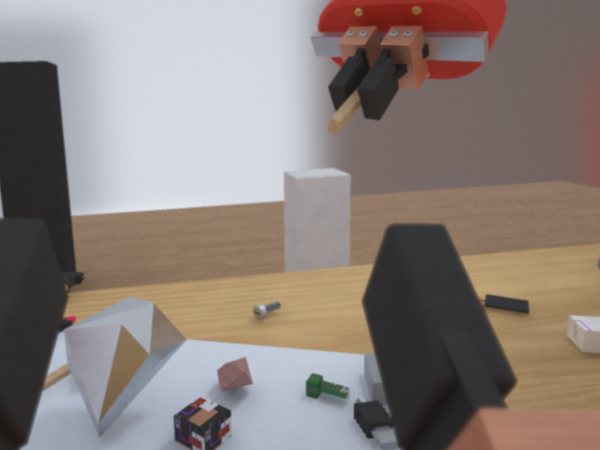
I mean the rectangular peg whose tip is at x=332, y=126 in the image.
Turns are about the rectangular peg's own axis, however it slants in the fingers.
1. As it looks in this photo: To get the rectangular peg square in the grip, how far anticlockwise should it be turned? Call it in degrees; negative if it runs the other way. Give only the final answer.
+23.3
